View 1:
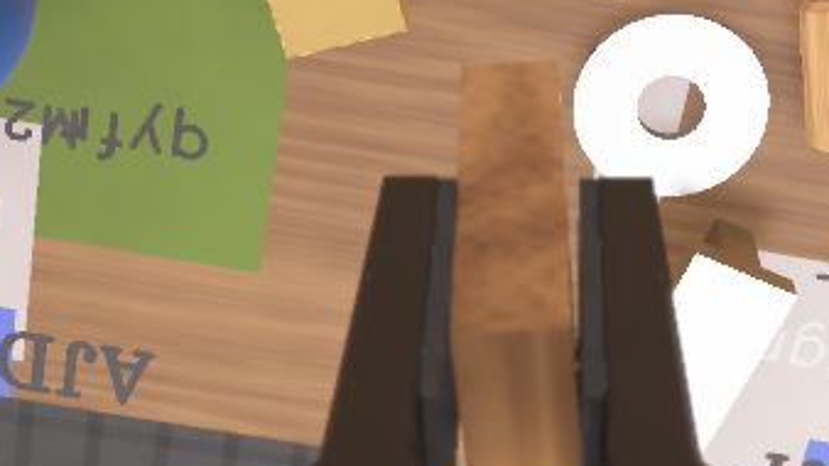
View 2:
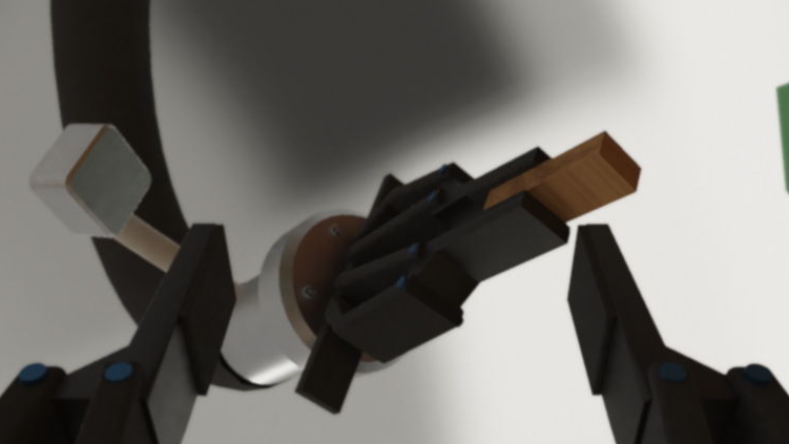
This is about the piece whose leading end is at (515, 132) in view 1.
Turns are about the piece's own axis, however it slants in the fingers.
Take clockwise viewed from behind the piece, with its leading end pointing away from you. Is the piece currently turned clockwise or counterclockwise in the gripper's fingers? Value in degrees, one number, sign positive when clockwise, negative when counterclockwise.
-3.8
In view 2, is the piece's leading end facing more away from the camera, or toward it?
Toward
